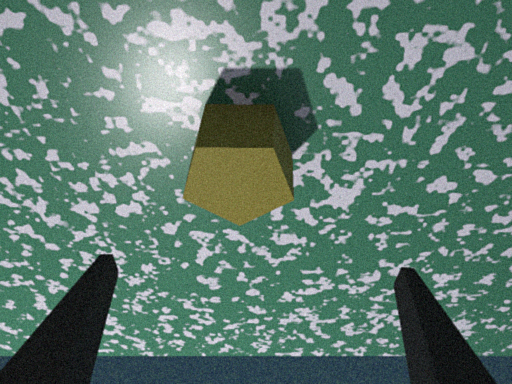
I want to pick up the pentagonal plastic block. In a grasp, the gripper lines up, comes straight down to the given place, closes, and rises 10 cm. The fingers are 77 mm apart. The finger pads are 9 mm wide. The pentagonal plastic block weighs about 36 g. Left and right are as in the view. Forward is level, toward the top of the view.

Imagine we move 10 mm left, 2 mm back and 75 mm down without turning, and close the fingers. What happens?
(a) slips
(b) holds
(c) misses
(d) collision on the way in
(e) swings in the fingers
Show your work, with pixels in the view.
Open fingertips: (142, 111) and (334, 119)
Their height above the table: 8 mm
Way in: clear.
The fingers overlap it by 20 mm from their tips.
Width at the pads: 32 mm
Once gripped, the pads press on it about 20° from head-on.
Weight: about 36 g
Center of mass: (239, 162), 19 mm horizontally from the middle of where it's gripped
The pads can hold that.
Answer: b

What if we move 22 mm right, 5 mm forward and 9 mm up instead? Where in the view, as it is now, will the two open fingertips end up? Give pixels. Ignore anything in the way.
(187, 285) and (497, 299)

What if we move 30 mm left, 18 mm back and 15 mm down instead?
(50, 256) and (282, 266)

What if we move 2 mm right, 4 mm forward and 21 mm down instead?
(138, 196) and (393, 208)
